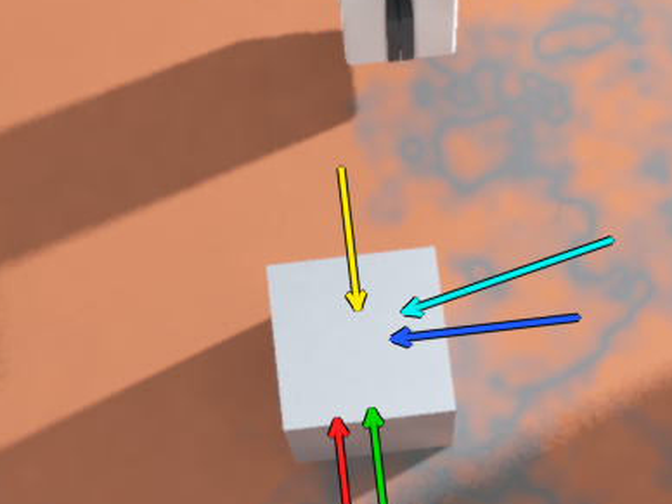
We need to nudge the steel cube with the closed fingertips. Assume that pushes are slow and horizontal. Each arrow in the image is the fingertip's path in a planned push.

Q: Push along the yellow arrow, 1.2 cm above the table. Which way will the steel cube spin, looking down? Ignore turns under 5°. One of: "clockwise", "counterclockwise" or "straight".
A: straight
